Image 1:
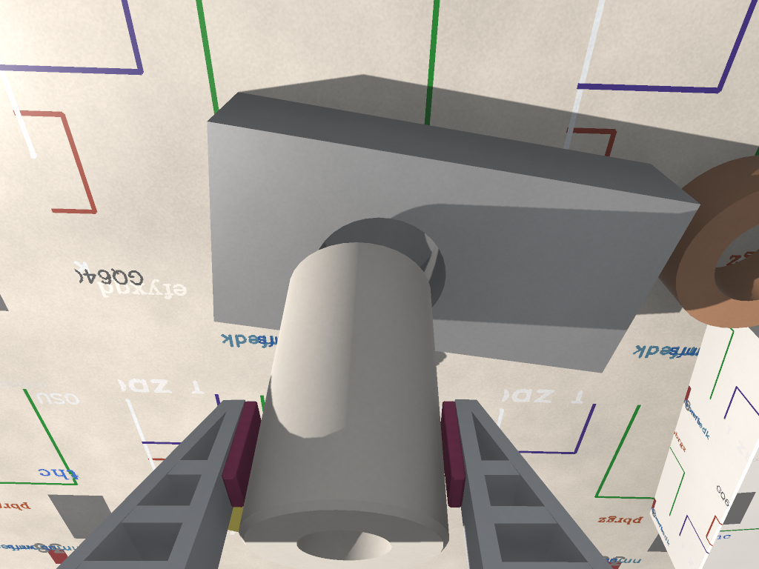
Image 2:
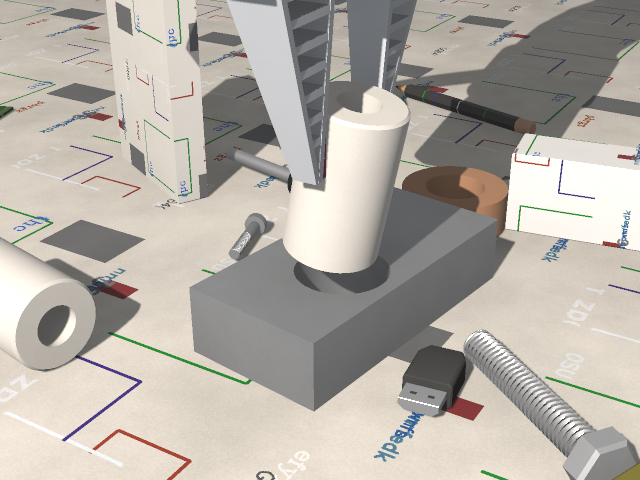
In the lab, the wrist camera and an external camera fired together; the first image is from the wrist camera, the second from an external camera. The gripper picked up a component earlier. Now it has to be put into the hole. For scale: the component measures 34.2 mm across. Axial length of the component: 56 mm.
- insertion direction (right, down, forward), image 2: [0.00, 0.89, 0.46]
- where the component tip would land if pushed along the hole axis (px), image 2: (330, 273)
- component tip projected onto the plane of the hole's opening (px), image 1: (362, 270)
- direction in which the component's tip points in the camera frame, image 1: [0.01, -0.72, 0.70]
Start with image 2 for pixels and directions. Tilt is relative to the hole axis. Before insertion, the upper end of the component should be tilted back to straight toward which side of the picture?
Left
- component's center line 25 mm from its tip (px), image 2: (342, 184)
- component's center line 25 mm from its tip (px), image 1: (354, 384)
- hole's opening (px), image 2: (342, 269)
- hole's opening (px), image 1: (379, 277)
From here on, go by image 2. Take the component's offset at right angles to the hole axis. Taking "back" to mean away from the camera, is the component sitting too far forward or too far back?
too far forward
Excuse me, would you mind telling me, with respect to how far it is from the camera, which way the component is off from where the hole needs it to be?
Too near the camera
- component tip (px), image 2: (330, 244)
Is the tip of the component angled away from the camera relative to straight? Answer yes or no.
yes
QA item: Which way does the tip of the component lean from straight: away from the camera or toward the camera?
The tip leans 5.8° away from the camera.
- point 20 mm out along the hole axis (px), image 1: (378, 325)
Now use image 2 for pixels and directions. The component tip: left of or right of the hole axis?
left
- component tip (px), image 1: (360, 296)
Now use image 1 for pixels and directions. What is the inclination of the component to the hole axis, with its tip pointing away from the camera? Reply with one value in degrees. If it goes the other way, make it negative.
-11.3
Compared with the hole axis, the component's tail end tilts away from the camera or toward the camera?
away
